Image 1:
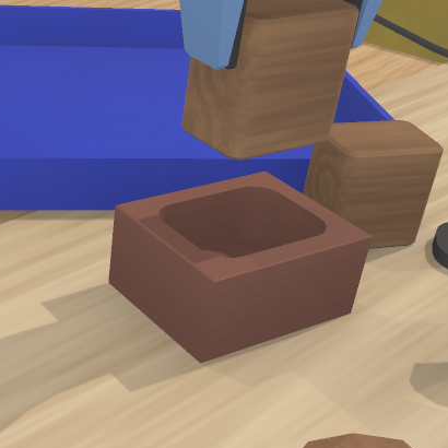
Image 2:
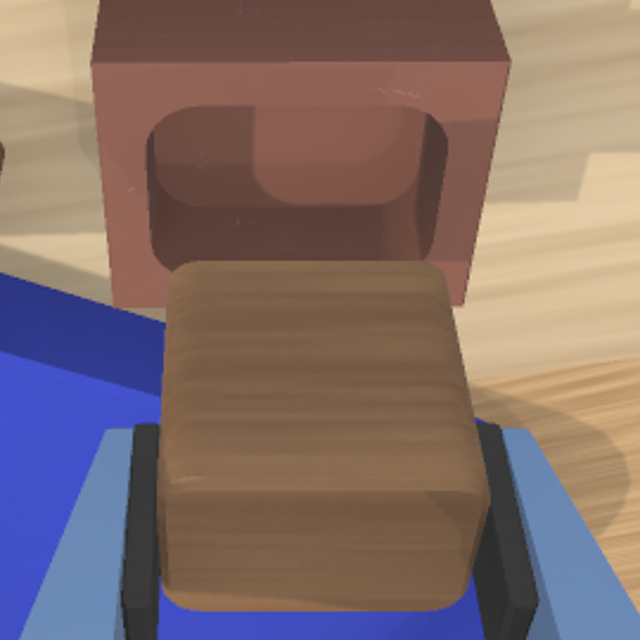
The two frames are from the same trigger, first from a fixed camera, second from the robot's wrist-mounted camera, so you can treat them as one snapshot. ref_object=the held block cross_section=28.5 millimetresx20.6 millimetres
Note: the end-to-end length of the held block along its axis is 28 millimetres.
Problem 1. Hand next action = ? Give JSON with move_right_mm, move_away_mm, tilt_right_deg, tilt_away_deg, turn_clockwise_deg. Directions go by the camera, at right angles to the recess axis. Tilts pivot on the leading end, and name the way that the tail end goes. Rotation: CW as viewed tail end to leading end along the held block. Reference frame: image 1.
{"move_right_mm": 0.7, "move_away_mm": -0.6, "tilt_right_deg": 0, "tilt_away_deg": 0, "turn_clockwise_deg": 0}
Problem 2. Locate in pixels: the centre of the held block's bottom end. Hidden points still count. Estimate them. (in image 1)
(254, 134)
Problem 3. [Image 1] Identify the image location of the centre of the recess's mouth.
(242, 219)
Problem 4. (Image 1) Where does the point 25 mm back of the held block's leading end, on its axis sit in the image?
(276, 16)
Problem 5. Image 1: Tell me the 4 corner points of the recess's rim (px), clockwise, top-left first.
(147, 209), (262, 182), (338, 229), (218, 263)
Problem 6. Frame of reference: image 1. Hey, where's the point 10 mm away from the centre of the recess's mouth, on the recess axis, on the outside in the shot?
(249, 179)
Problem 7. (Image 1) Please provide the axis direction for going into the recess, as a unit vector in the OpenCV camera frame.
[-0.06, 0.79, 0.61]
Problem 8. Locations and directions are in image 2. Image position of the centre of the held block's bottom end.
(303, 326)
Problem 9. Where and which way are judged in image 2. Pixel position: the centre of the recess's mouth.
(294, 198)
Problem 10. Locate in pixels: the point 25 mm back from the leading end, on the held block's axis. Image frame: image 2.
(317, 525)
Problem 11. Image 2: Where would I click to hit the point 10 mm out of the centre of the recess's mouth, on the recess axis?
(298, 255)
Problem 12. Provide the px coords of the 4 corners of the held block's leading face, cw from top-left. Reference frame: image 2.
(175, 261), (440, 261), (419, 384), (180, 384)
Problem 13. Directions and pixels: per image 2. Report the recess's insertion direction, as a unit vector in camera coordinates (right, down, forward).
[-0.01, -0.67, 0.74]
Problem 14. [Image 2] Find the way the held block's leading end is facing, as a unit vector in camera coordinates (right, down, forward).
[0.00, -0.67, 0.74]
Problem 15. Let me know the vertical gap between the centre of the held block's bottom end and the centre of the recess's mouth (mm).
20.2 mm
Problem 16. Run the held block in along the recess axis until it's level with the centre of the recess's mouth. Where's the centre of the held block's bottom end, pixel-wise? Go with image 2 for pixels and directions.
(294, 204)
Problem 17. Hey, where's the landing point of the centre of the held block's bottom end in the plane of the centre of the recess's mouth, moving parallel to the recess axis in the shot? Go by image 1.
(239, 218)
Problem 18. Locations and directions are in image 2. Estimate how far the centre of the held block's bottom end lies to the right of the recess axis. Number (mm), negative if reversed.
-0.1
